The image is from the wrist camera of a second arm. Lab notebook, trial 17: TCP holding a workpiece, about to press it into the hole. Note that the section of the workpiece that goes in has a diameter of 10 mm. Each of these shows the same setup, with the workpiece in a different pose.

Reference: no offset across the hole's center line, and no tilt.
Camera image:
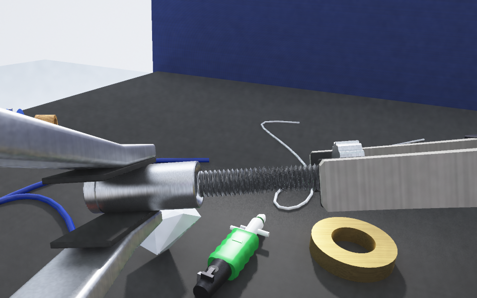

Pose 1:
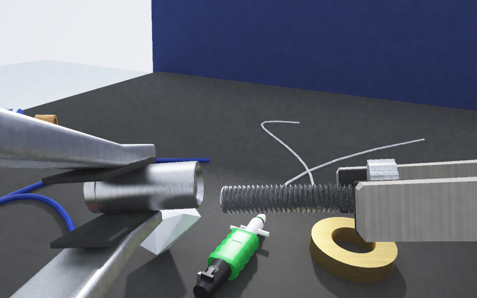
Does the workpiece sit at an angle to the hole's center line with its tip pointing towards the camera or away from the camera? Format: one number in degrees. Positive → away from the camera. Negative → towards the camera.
10

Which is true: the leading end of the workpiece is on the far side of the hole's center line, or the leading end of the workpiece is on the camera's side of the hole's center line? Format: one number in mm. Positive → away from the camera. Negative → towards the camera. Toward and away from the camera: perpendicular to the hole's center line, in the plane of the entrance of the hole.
-1
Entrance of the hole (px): [199, 184]

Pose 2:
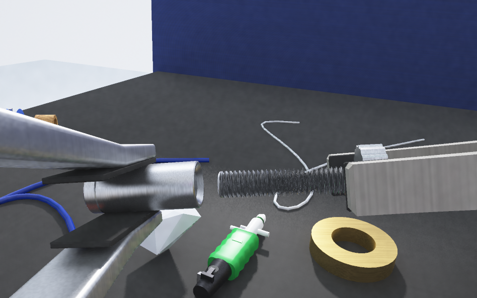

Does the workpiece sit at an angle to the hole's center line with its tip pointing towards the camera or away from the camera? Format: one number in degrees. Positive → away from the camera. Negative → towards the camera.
3

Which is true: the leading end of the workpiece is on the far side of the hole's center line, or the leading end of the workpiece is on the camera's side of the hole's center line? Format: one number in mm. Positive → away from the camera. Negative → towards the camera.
2
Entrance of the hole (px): [199, 184]

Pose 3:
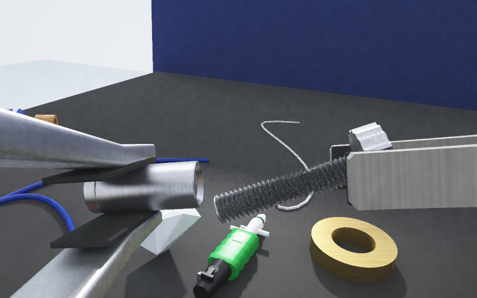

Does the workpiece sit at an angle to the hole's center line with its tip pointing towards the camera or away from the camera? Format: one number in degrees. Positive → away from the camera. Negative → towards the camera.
3

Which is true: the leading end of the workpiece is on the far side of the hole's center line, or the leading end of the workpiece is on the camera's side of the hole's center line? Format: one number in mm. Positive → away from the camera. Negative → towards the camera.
-8
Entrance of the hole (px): [199, 184]

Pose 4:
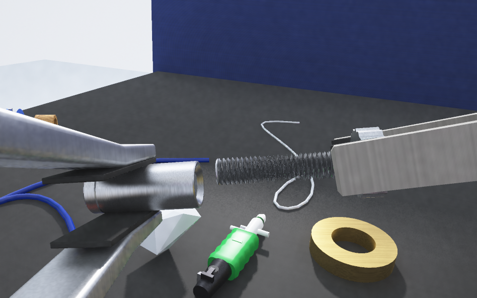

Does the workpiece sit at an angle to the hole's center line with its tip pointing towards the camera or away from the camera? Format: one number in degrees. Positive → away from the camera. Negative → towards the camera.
0

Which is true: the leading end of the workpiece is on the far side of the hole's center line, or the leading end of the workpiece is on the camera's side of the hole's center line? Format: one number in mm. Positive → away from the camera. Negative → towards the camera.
0
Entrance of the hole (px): [199, 184]

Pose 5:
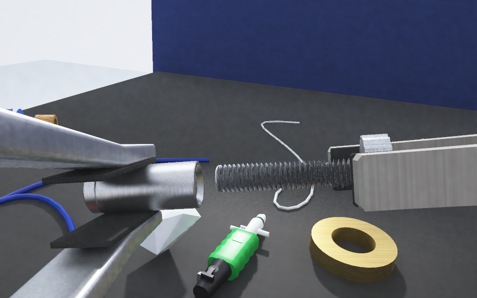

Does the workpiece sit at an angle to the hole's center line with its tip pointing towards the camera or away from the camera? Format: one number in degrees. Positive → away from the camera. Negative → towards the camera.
8

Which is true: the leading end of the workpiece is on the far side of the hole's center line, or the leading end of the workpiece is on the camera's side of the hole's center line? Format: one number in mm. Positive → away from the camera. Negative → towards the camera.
-2
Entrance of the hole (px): [199, 184]

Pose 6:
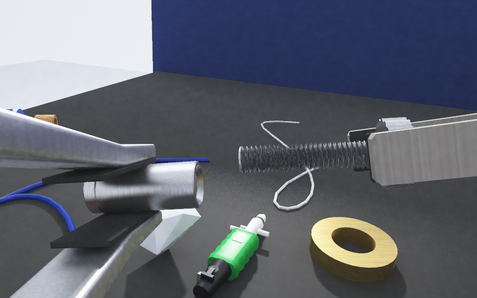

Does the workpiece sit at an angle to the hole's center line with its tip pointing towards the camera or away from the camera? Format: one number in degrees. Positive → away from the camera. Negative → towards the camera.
1
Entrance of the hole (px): [199, 184]

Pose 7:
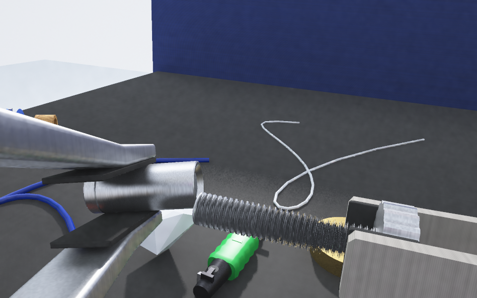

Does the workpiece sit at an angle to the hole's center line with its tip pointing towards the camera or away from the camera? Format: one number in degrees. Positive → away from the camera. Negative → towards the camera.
8

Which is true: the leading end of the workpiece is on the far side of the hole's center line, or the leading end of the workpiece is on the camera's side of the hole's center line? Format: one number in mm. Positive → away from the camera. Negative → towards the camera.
-25
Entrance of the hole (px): [199, 184]
